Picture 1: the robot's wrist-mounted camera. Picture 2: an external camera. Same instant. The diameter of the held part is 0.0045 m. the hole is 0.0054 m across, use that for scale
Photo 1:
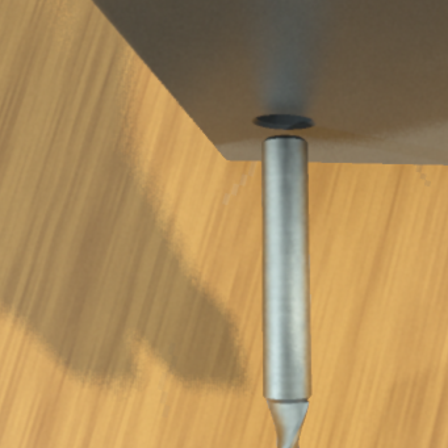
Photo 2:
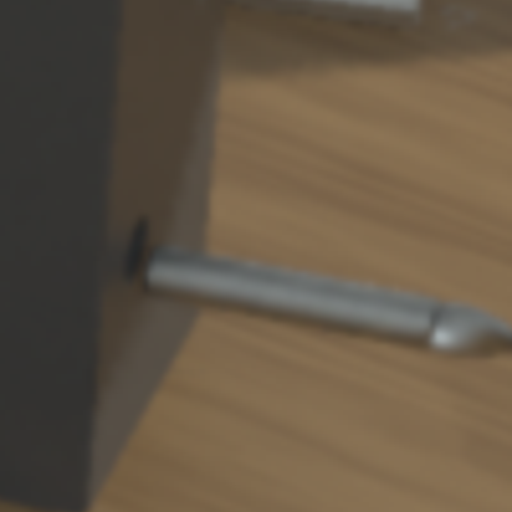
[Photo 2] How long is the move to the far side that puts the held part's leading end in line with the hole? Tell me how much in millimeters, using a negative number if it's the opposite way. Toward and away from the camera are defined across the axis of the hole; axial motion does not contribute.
-0.9
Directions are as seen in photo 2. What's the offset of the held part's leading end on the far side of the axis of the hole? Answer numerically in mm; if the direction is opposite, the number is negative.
0.9
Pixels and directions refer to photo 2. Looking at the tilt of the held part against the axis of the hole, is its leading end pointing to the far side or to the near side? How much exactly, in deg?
2 degrees to the near side
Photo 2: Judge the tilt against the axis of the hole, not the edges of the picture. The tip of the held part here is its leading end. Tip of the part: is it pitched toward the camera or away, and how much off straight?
Toward, 2°
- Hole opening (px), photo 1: (283, 122)
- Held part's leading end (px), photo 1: (284, 139)
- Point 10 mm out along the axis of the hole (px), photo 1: (280, 227)
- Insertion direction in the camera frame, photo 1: [0.03, -0.99, 0.15]
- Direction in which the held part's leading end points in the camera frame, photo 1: [-0.01, -0.99, 0.15]
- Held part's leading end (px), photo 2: (149, 269)
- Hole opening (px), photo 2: (136, 249)
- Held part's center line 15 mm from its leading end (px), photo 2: (327, 304)
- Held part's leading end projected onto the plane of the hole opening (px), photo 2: (135, 265)
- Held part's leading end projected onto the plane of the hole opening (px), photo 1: (285, 126)
